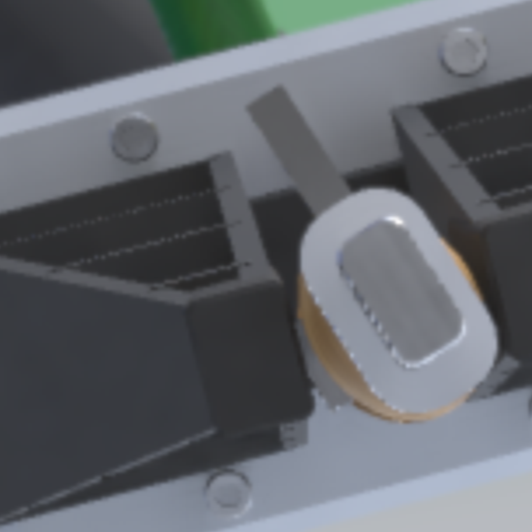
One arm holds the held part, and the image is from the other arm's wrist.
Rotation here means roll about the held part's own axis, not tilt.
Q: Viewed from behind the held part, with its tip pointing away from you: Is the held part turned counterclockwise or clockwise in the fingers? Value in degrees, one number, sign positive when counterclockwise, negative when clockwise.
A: -18
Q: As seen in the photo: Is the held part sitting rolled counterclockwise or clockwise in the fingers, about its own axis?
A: counterclockwise
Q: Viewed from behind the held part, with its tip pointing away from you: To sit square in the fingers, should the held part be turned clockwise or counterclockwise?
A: counterclockwise
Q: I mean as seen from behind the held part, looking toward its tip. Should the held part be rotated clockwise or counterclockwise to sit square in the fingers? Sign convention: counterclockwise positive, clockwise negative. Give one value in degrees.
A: 18
